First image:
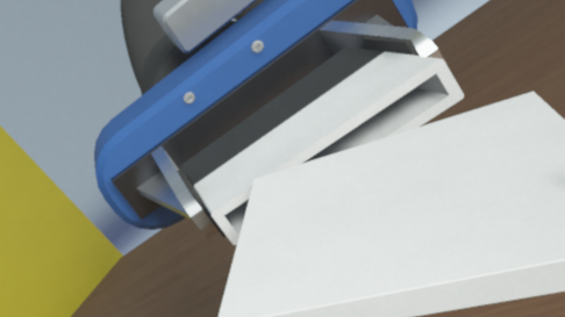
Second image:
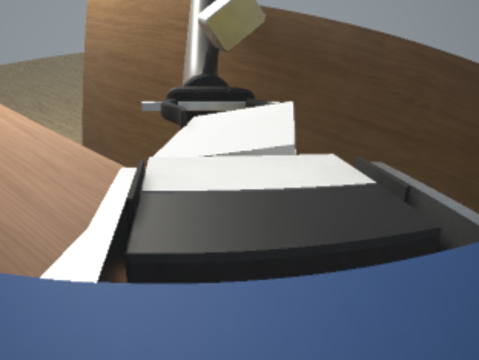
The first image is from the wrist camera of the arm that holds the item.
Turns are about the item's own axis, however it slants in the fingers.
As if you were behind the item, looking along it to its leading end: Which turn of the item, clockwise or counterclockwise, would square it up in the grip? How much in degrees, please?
13.8° counterclockwise
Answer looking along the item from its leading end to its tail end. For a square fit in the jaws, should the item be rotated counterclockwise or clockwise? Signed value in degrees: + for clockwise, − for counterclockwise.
13.8
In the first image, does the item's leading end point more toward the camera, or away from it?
Away
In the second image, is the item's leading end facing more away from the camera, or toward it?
Toward
